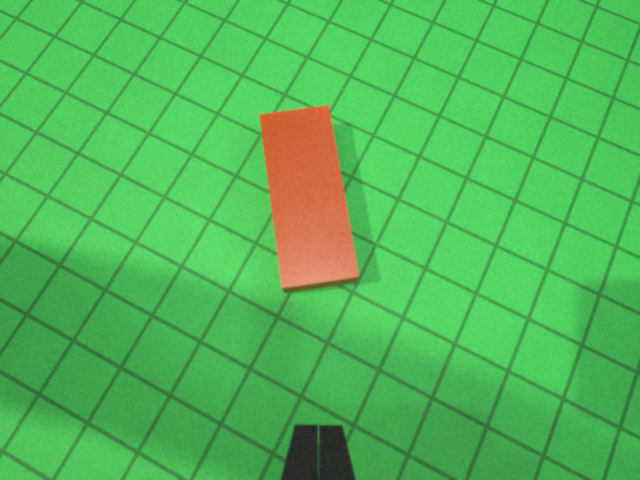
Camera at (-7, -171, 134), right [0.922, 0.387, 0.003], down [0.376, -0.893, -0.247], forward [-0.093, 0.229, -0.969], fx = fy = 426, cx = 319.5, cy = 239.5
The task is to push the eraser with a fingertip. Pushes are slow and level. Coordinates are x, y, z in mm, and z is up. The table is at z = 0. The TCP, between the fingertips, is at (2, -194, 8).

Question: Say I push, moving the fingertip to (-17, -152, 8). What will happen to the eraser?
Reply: It slides along with almost no turn.
